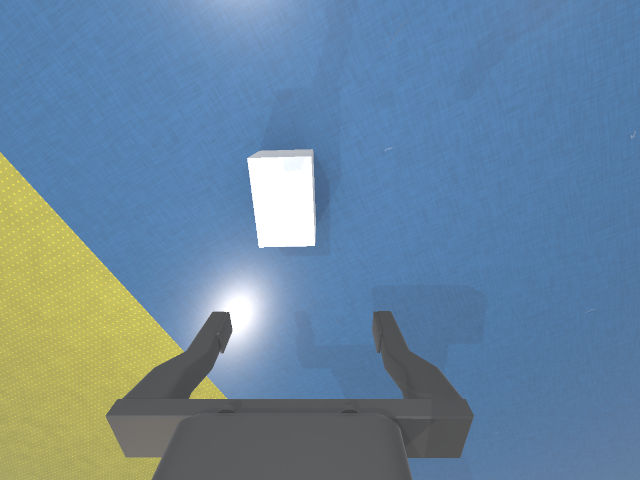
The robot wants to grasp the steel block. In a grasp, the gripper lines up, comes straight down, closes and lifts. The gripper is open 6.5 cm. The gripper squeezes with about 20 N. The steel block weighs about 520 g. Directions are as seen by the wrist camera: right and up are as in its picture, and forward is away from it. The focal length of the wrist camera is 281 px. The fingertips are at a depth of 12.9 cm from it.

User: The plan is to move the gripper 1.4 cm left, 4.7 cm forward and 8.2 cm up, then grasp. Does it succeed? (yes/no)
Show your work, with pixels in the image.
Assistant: Open fingertips: (232, 168) and (335, 167)
Their height above the table: 1.5 cm
Way in: clear.
The fingers overlap it by 1.8 cm from their tips.
Width at the pads: 3.5 cm
Once gripped, the pads press on it head-on.
Weight: about 520 g
Center of mass: (286, 197), 1.9 cm horizontally from the middle of where it's gripped
The pads can hold that.
Answer: yes

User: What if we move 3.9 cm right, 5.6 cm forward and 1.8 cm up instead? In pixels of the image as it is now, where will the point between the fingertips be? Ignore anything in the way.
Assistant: (366, 268)

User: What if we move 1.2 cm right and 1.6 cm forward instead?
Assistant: (326, 312)

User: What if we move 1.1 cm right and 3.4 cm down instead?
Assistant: (325, 395)

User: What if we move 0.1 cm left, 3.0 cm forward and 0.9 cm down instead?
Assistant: (302, 321)

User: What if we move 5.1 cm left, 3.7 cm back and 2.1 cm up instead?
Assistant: (136, 290)

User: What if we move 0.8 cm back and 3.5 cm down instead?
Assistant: (300, 406)

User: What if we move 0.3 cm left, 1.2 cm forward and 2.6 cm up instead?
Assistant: (298, 262)

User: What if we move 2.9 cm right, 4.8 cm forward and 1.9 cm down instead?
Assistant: (352, 329)
